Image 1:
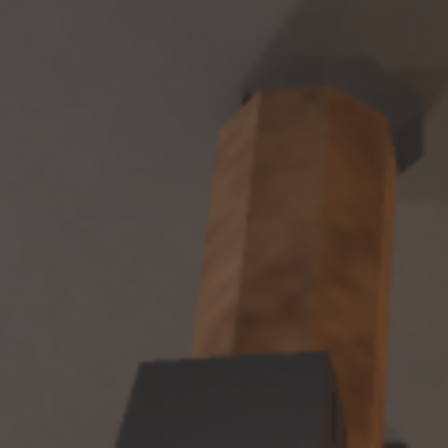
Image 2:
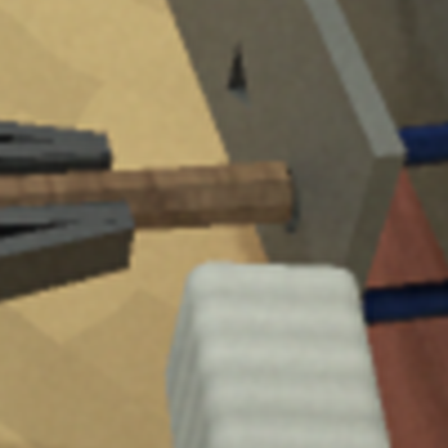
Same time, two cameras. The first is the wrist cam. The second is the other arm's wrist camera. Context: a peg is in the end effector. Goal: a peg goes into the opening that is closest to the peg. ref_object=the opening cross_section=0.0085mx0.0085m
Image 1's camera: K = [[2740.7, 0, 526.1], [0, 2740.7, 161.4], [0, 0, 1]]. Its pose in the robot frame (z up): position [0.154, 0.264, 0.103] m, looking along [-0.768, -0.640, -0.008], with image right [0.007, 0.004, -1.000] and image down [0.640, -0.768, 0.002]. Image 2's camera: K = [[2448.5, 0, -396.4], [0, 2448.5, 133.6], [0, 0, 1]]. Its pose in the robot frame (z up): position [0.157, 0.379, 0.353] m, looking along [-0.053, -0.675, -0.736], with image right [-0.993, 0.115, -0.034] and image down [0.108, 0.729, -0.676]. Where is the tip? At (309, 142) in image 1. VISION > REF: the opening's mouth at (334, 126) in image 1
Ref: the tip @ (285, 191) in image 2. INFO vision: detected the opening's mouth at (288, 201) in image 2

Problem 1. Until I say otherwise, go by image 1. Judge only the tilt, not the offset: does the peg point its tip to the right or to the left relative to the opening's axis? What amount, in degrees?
0 degrees
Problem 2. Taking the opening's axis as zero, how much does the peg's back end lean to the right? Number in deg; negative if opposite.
0
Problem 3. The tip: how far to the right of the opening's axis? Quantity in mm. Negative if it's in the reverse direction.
-1.1
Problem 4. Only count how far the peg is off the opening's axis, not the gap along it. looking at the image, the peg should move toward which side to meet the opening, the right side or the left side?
the right side
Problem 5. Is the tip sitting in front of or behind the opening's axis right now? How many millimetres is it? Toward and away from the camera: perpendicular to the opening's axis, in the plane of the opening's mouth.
0.8 mm behind
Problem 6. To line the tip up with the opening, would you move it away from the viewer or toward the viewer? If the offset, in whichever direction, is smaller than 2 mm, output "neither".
neither
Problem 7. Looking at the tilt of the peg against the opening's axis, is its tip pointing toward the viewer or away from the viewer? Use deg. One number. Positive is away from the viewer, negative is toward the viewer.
-3
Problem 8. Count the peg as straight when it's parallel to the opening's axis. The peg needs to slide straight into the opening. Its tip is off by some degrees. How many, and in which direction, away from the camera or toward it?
3 degrees, toward the camera.
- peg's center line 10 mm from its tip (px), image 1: (296, 295)
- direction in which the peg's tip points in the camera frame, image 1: [0.00, -0.69, 0.73]
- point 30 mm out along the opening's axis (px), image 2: (60, 226)
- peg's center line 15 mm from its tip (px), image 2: (169, 198)
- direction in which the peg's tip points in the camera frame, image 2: [1.00, -0.06, 0.02]
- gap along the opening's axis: 0.4 mm
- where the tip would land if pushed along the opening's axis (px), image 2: (288, 191)
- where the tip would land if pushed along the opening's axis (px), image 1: (309, 137)
